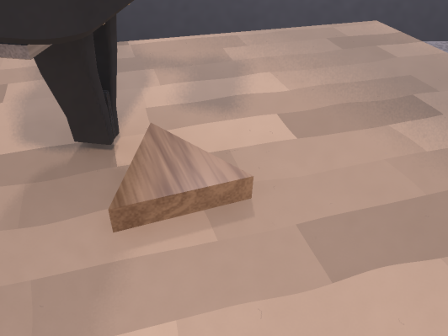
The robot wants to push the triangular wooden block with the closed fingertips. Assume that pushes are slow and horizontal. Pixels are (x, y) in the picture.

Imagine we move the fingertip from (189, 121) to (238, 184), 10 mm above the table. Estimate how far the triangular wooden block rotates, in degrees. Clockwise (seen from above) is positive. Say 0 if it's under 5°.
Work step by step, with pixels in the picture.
In the picture, it goes mostly down.
The center of mass is at (172, 175).
The push's line passes right of the center of mass.
Pushing down, right of the center of mass, turns it clockwise.
Answer: 17
